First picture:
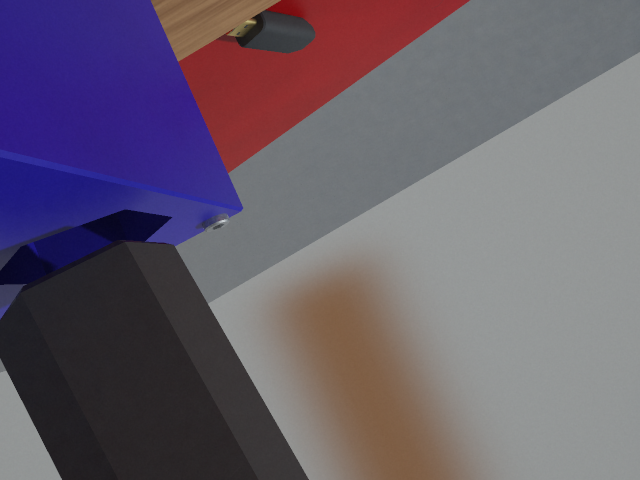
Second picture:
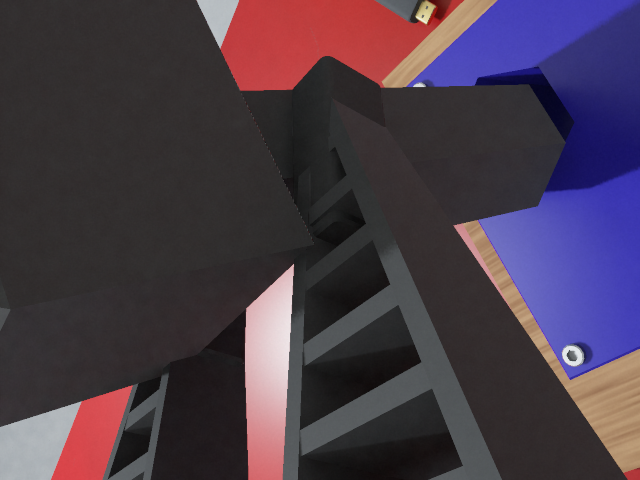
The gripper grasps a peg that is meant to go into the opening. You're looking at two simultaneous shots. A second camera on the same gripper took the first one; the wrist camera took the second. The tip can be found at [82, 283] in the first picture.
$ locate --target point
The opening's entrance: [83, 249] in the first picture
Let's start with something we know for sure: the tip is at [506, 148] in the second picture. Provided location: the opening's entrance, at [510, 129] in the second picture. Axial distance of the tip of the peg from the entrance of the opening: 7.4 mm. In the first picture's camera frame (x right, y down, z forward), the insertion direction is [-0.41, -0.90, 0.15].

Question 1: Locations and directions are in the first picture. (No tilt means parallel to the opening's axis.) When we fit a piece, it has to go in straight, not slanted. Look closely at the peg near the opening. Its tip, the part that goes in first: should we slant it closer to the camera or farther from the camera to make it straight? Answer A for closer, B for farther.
A
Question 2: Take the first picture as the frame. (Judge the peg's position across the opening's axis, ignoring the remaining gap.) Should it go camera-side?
No.
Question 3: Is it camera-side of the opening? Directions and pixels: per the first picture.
Yes.
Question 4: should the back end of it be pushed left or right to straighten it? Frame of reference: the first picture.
left
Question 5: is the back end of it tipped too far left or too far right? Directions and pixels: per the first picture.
right
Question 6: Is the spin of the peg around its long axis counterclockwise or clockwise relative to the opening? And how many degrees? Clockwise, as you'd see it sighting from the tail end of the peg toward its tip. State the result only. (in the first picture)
0°
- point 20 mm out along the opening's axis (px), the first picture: [122, 345]
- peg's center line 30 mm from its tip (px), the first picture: [161, 428]
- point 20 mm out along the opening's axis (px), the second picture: [472, 129]
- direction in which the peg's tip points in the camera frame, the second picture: [0.75, -0.16, 0.65]
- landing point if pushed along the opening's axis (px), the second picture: [519, 148]
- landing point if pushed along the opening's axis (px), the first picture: [68, 247]
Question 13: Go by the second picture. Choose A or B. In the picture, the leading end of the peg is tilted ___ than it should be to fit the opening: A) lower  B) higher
B
